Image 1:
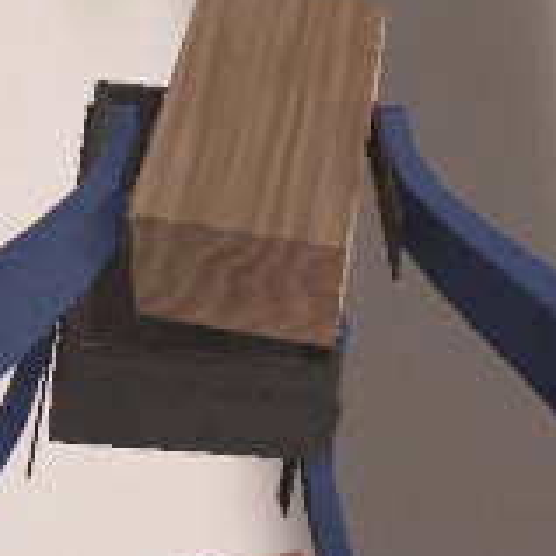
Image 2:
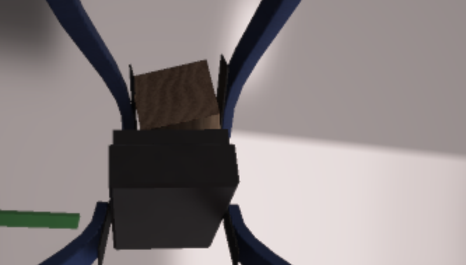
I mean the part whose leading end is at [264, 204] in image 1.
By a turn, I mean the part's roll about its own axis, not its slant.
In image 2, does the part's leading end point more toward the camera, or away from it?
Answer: toward
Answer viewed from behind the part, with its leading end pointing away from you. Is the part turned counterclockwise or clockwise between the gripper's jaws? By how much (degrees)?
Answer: clockwise, 11 degrees
